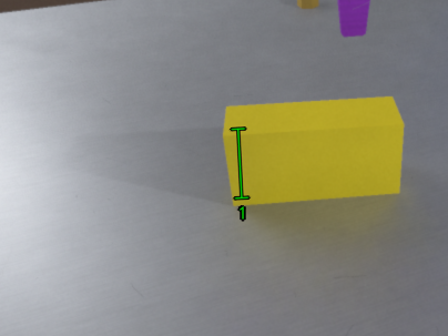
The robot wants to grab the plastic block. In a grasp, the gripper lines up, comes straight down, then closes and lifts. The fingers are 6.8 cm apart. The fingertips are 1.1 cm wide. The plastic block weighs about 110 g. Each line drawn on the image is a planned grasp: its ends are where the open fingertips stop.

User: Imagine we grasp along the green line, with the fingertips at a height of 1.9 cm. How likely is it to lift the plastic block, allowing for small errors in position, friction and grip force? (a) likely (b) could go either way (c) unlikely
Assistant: a
